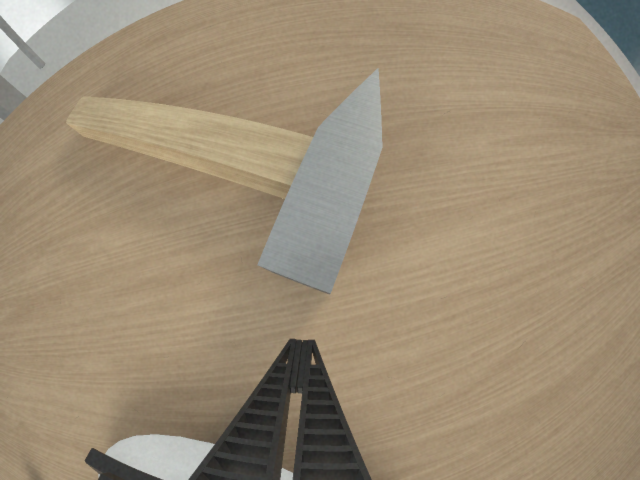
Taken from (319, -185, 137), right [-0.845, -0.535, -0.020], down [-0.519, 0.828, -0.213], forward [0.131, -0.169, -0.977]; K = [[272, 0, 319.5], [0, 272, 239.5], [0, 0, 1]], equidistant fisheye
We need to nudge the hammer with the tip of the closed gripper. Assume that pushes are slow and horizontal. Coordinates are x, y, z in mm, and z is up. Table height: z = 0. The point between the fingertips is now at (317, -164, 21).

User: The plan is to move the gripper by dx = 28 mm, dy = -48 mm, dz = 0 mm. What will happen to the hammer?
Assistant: It slides along with almost no turn.
